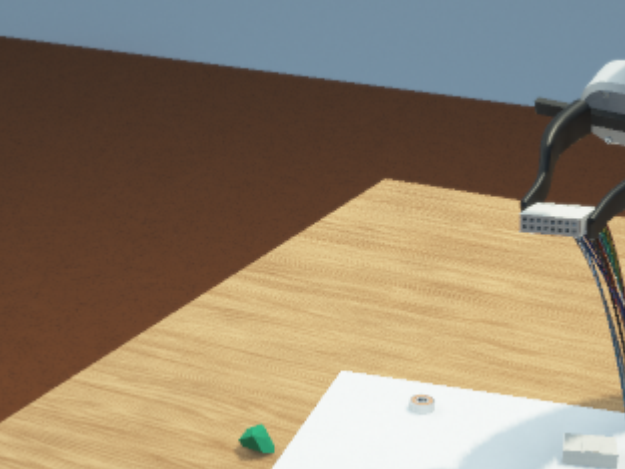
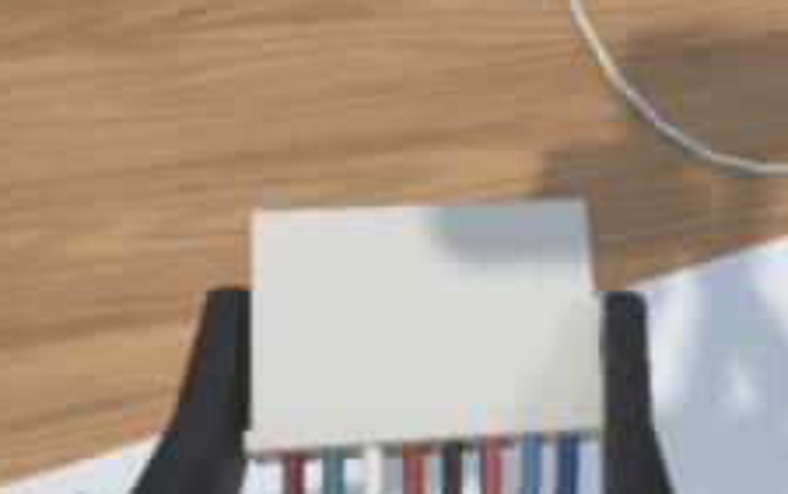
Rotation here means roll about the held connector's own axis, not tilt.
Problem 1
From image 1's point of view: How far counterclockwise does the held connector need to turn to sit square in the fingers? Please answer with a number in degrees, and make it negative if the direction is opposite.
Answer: -7
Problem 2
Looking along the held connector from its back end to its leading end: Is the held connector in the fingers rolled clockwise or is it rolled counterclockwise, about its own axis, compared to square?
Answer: Clockwise
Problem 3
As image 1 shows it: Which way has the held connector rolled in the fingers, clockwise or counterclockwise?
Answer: Counterclockwise
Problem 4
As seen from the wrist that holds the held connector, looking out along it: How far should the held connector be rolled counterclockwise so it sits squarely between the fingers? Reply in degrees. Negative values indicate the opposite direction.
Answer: 7
